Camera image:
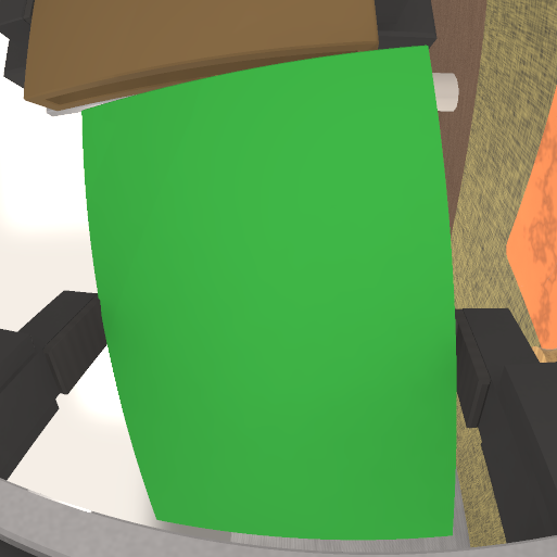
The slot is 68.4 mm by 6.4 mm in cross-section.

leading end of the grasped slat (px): [236, 75]
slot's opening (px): [185, 75]
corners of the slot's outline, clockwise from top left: [43, 100], [358, 51], [357, 62], [59, 106]
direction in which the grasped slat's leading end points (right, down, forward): [-0.10, -0.99, -0.07]
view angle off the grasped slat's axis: 71.7 deg
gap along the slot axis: 4.1 mm
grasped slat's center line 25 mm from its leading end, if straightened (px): [242, 215]
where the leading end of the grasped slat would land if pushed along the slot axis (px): [235, 54]

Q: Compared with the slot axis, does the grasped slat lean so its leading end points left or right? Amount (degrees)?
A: 2.4 deg left

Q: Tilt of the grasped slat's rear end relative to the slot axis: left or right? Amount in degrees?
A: 2.4 deg right

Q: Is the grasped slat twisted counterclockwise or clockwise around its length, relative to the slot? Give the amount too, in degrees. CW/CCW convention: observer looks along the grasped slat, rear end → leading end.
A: 5.7 deg counterclockwise

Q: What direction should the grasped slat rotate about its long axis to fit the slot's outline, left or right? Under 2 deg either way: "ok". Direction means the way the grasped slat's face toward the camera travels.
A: right

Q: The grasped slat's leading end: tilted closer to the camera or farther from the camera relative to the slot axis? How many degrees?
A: 0.7 deg closer

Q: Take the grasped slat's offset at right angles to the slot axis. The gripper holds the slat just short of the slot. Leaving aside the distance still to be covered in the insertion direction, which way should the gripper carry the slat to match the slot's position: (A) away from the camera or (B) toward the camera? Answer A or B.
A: A

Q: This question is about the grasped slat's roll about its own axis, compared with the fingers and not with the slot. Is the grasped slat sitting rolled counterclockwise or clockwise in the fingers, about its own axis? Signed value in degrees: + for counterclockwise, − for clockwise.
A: 5.2

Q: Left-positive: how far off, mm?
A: -9.5 mm

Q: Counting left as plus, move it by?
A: 9.5 mm
